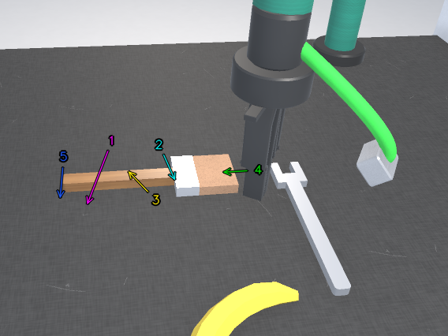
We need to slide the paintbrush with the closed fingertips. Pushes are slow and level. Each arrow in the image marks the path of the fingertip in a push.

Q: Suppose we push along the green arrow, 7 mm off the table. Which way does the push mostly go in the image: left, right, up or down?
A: left

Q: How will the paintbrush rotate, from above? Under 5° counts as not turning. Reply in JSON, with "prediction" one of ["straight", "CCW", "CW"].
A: {"prediction": "straight"}
